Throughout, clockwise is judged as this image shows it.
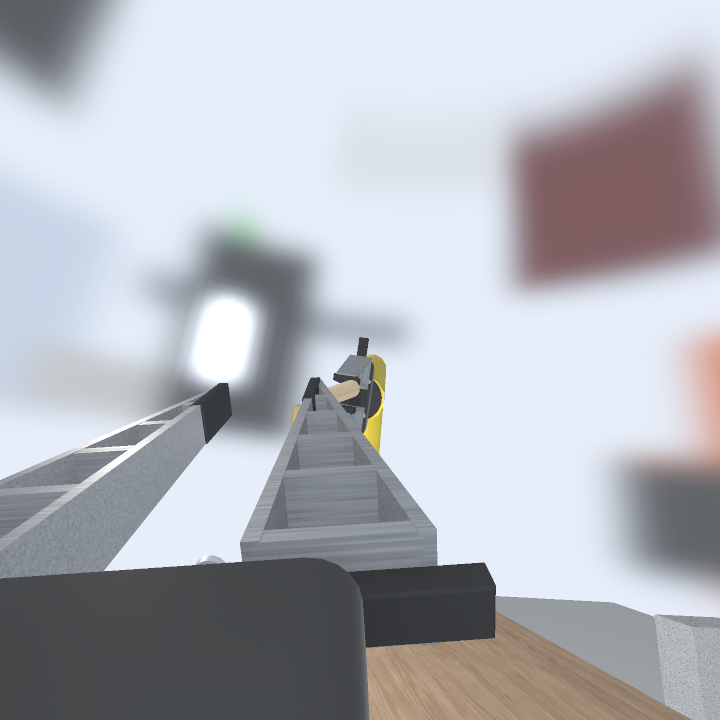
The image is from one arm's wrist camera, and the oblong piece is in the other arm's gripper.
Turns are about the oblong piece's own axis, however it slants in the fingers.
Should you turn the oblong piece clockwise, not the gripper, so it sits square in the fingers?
Yes

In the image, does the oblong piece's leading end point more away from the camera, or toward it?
Toward
